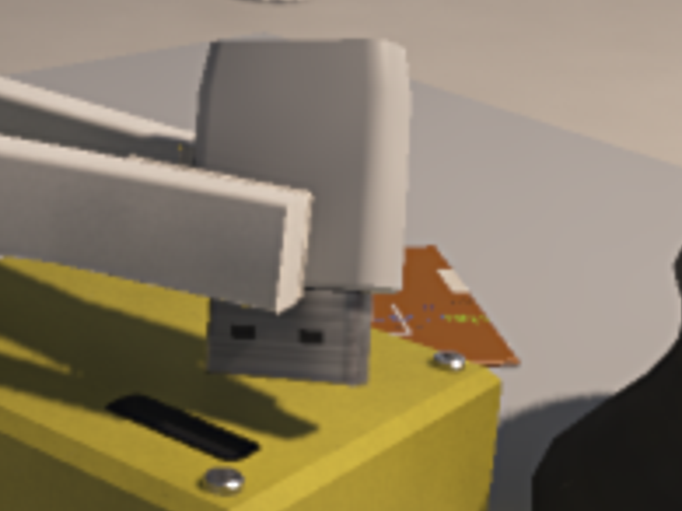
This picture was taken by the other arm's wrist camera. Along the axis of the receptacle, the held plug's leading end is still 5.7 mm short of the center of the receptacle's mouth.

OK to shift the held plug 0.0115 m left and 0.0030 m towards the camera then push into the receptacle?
No. Tilt the held plug's tail end 21° towards the camera, pivoting on its tip. Twist it 11° clockwise, as seen from its tail end. Then make that move, and push it straight in.
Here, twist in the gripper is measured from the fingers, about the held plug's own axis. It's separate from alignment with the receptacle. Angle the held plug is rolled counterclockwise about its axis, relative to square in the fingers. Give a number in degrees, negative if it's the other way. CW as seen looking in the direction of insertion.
1
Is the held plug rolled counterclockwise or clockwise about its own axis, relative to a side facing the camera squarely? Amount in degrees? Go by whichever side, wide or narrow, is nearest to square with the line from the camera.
Clockwise, 23°
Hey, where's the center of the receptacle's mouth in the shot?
(181, 426)
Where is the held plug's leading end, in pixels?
(284, 379)
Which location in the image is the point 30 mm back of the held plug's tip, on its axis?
(300, 126)
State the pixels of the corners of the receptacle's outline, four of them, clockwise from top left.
(97, 407), (136, 391), (268, 446), (231, 465)
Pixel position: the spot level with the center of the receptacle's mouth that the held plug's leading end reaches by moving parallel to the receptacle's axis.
(280, 425)
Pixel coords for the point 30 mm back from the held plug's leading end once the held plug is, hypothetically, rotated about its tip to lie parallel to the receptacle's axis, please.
(309, 132)
